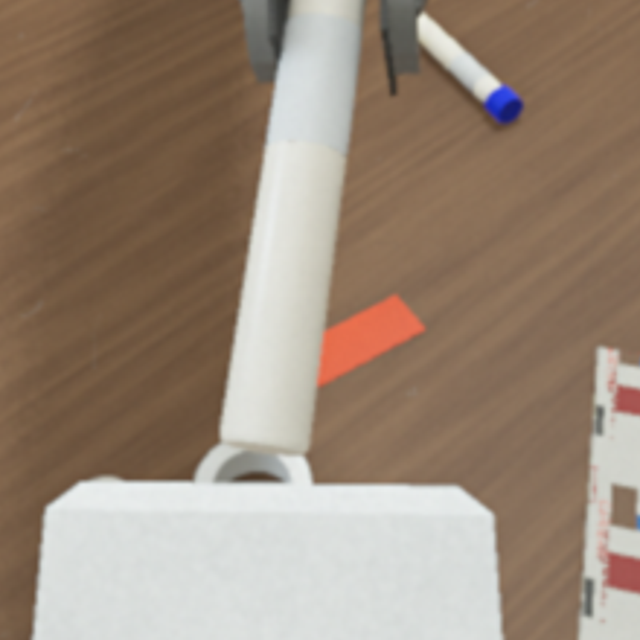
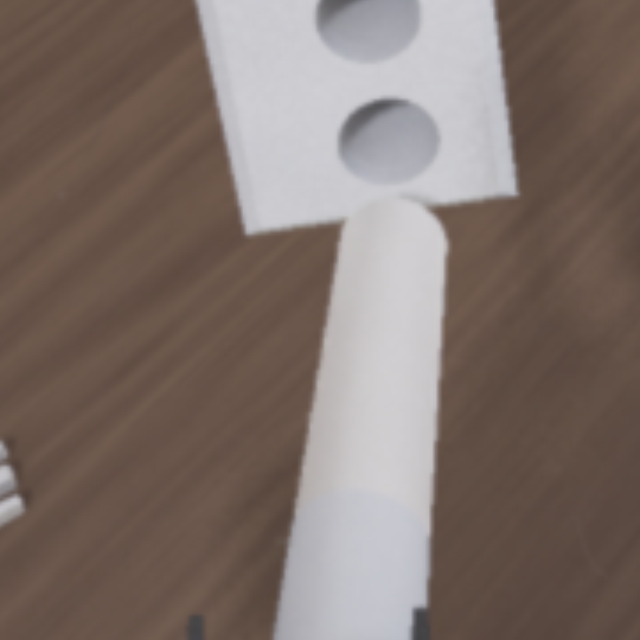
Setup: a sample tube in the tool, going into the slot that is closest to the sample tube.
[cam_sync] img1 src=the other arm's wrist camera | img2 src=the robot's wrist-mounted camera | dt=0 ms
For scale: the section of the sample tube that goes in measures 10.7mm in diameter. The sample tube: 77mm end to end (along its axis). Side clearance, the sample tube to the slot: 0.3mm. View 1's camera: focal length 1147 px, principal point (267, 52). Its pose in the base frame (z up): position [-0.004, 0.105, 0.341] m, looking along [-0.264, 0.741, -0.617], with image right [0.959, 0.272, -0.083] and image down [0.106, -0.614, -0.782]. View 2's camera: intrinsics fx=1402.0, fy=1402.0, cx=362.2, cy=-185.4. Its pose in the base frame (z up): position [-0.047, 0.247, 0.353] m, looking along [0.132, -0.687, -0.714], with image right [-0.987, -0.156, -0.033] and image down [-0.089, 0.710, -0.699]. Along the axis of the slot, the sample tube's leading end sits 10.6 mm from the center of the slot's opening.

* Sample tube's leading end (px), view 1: (263, 448)
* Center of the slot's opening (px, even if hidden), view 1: (255, 541)
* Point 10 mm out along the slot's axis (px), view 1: (256, 448)
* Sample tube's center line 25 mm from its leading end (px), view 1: (292, 247)
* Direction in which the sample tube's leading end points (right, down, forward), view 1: [-0.15, 0.89, -0.43]
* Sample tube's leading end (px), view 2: (394, 236)
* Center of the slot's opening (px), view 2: (388, 142)
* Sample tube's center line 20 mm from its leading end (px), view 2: (378, 377)
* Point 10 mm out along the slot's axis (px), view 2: (394, 198)
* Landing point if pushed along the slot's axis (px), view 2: (387, 175)
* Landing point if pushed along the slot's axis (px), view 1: (261, 544)
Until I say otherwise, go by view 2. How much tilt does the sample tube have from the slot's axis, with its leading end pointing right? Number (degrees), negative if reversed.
7.9
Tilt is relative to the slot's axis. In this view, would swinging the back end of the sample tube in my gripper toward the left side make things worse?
Yes
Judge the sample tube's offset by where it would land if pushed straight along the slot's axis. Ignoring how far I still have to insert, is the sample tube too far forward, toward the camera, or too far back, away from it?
It's too far back.
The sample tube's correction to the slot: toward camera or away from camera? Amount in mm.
Toward camera, 4.2 mm.
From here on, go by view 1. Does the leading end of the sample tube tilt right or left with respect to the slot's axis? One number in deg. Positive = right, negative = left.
-7.8
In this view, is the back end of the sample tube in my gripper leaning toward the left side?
No
